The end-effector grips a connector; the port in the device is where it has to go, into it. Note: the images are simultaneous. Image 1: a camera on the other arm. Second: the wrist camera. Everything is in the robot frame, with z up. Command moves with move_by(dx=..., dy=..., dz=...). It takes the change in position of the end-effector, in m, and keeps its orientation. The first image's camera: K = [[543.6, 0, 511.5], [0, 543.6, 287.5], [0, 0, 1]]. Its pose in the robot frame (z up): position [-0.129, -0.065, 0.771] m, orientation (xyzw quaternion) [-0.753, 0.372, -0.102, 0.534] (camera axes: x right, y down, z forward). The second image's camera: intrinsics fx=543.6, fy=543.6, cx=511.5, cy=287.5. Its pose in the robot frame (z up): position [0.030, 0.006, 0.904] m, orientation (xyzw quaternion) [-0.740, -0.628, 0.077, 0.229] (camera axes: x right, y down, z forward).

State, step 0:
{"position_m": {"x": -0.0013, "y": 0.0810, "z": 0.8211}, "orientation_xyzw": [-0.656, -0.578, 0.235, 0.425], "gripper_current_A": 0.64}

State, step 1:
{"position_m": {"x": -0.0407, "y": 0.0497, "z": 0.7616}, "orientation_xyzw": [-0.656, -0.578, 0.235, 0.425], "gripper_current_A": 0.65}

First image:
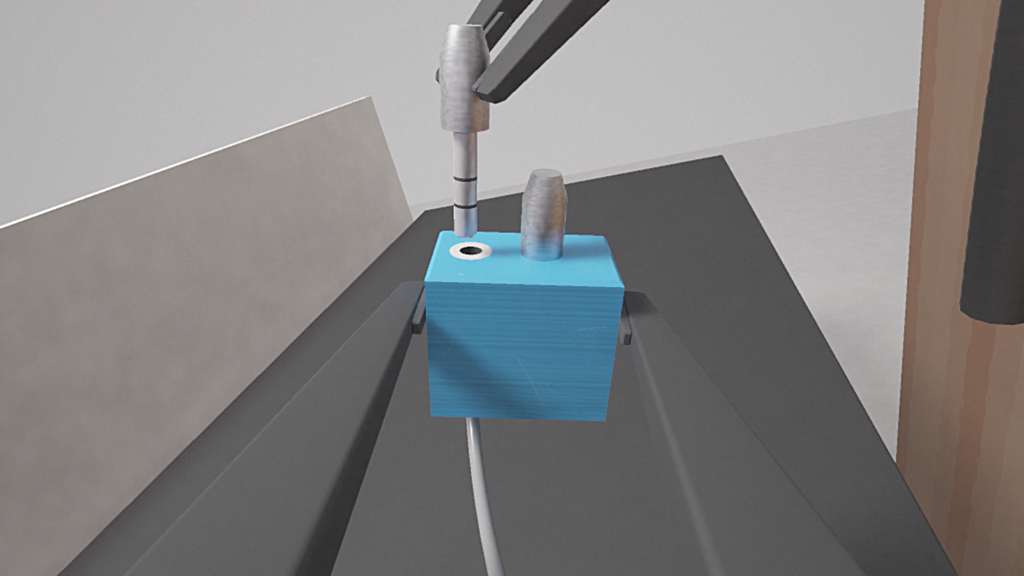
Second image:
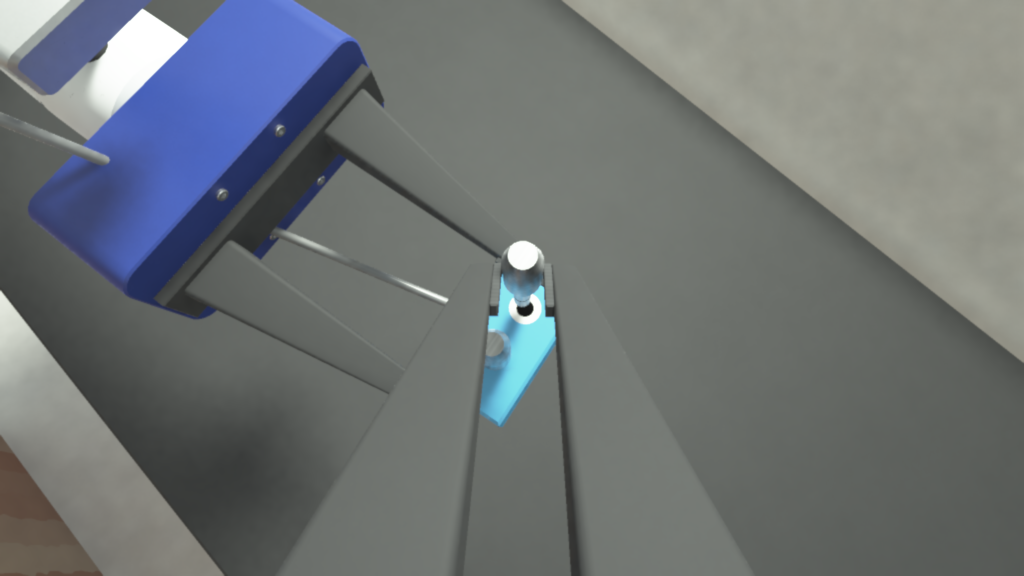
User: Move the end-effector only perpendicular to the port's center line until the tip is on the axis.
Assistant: move_by(dx=0.0025, dy=0.0007, dz=-0.0003)
